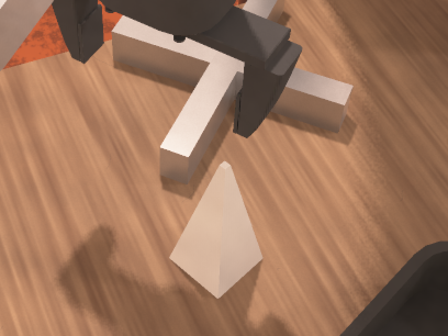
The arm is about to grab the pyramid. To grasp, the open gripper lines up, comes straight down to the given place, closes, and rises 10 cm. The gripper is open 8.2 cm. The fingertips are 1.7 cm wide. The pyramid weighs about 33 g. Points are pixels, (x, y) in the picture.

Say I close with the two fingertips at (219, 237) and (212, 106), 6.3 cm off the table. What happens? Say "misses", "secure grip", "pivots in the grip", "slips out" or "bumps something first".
secure grip
